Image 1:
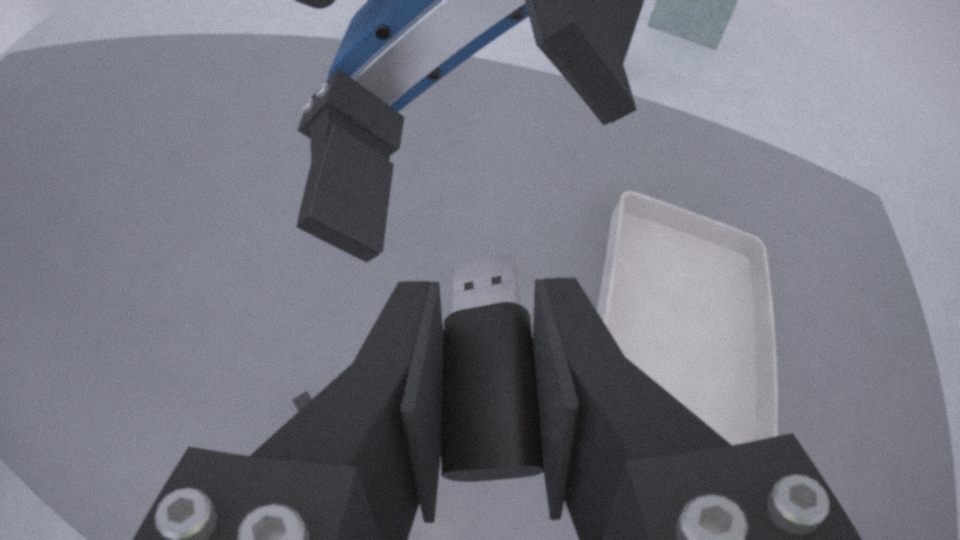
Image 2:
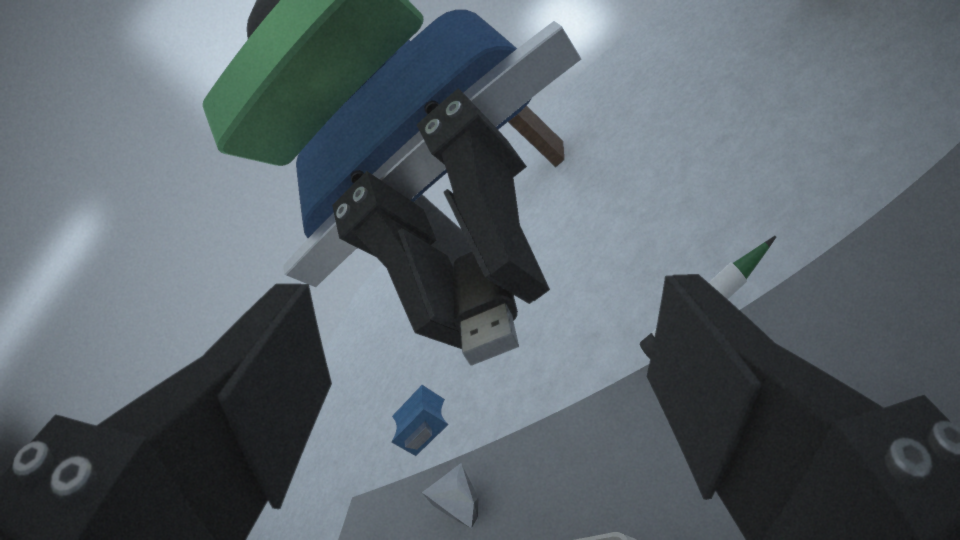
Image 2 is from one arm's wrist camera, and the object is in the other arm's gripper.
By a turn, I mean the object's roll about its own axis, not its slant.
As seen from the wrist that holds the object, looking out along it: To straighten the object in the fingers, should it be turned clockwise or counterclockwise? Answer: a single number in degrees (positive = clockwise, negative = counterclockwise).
+16
